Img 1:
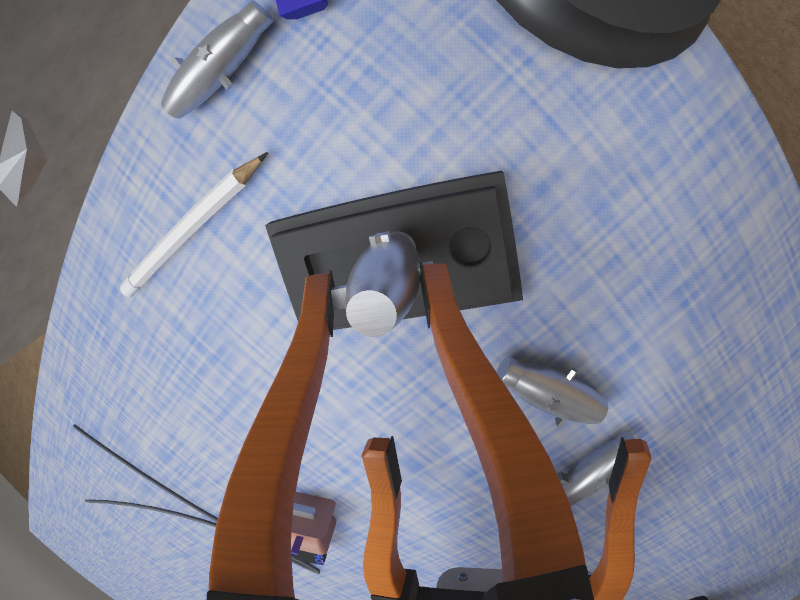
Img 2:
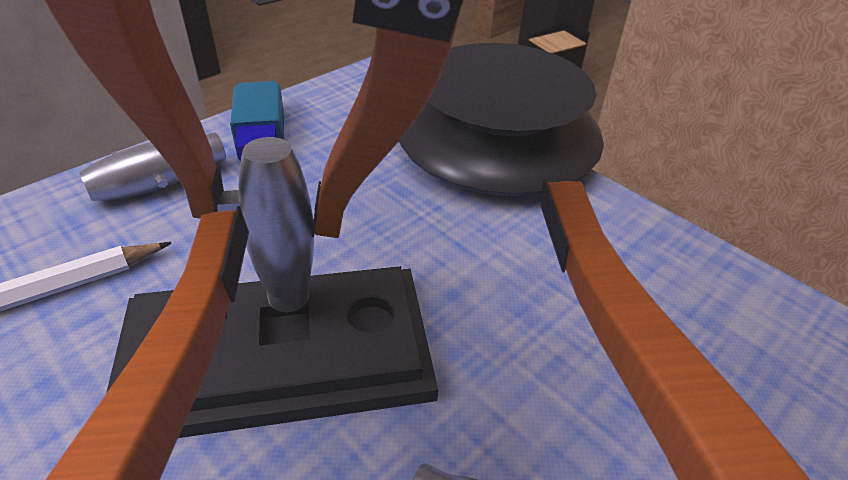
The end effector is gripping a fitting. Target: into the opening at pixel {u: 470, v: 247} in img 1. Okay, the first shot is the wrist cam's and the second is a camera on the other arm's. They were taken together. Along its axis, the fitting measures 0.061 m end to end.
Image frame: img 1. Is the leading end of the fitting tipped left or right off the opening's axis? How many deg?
Left, 0.9°

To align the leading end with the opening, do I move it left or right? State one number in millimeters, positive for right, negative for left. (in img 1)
28.2

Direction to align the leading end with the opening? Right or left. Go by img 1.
Right

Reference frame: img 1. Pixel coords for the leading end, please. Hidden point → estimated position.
(398, 248)

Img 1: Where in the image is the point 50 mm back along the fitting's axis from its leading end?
(377, 297)

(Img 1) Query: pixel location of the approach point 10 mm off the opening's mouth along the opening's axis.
(471, 255)

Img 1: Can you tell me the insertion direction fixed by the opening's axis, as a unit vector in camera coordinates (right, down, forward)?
[0.13, -0.41, 0.90]

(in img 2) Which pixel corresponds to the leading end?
(288, 297)

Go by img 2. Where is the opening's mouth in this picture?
(370, 313)

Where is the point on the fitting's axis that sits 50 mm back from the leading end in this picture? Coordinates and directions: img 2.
(271, 181)

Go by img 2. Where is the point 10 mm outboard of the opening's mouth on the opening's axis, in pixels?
(369, 294)

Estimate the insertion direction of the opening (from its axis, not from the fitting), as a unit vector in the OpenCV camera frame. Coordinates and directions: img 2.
[-0.04, 0.73, 0.68]

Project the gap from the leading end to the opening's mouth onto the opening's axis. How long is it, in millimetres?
5.4 mm

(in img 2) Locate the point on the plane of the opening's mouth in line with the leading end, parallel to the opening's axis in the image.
(290, 307)

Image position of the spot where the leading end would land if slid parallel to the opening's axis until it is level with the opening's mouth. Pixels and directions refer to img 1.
(400, 244)
